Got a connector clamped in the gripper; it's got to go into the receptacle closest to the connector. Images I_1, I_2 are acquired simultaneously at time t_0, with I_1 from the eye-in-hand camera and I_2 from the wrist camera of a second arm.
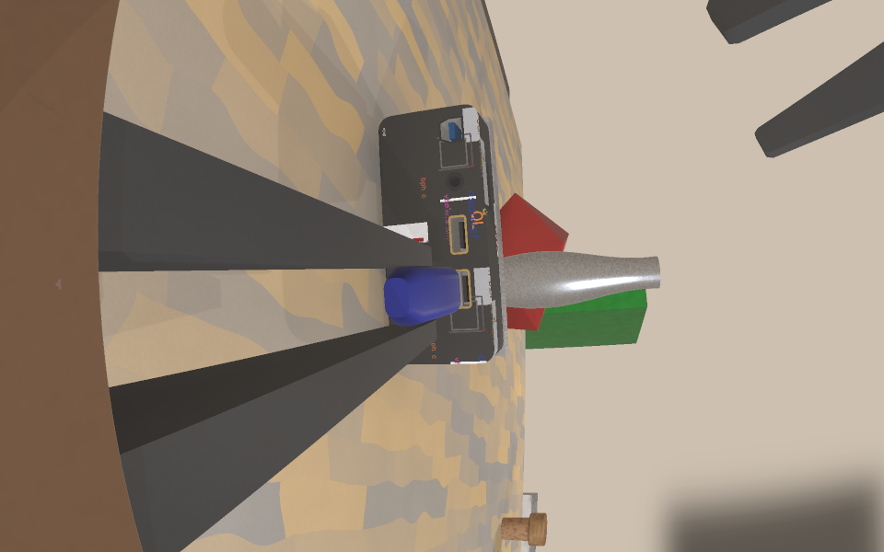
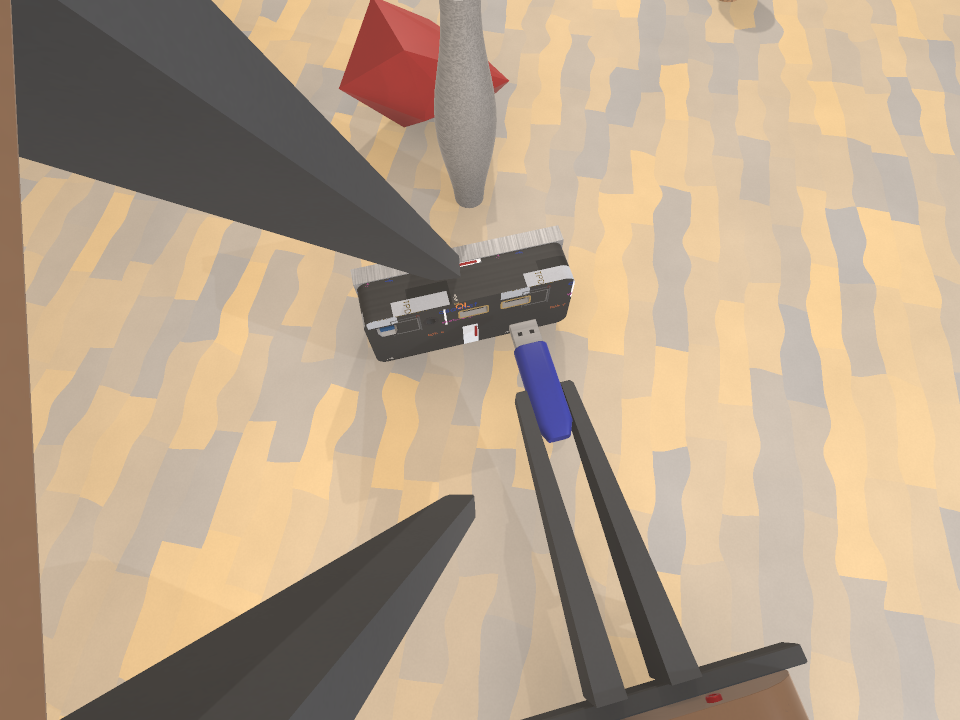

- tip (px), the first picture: (455, 288)
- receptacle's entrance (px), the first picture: (461, 289)
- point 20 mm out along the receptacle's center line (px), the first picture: (446, 291)
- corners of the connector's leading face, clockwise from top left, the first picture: (447, 271), (460, 270), (463, 306), (450, 307)
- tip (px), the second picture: (522, 324)
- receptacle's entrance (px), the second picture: (515, 302)
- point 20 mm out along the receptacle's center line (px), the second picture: (528, 340)
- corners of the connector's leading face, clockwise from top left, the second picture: (509, 324), (535, 318), (534, 323), (508, 329)
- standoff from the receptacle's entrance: 12 mm
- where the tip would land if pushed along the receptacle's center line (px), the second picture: (514, 301)
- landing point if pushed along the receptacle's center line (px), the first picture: (463, 287)

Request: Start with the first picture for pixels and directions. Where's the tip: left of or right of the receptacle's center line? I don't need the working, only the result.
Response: right
